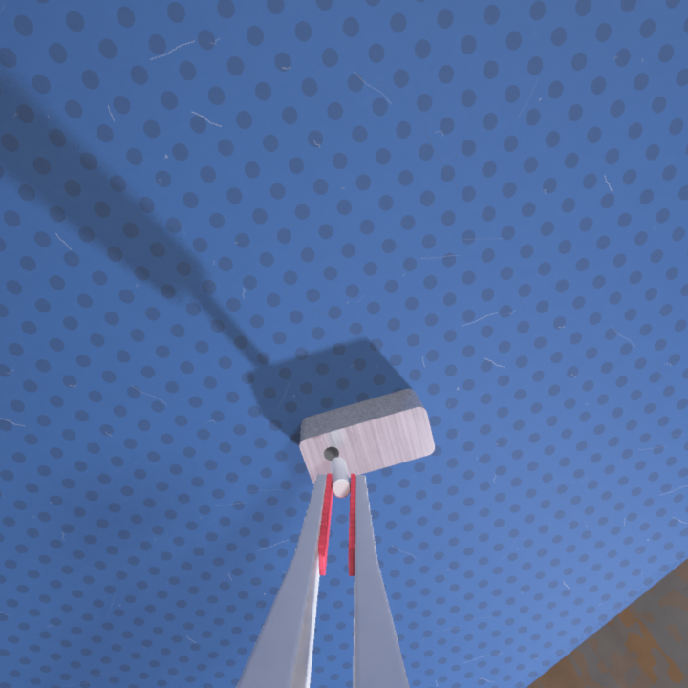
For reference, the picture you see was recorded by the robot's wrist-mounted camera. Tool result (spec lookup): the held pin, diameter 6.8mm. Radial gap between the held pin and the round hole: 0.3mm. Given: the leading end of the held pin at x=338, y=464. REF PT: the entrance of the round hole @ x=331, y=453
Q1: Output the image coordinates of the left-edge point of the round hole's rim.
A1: x=323, y=454
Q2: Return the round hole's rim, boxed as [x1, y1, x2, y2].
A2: [323, 446, 339, 460]
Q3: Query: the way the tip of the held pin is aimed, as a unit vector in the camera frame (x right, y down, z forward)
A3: [-0.06, 0.03, 1.00]
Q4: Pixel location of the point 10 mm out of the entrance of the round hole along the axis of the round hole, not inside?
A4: x=332, y=466
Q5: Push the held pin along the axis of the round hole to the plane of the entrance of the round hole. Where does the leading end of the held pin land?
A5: x=337, y=453
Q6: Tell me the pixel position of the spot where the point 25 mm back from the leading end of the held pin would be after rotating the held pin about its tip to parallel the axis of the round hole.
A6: x=341, y=504
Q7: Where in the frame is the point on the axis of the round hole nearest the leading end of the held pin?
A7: x=332, y=464
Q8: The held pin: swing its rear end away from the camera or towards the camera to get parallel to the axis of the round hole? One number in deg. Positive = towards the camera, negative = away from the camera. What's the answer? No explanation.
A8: -19
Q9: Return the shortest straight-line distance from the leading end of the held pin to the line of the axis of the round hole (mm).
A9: 3 mm
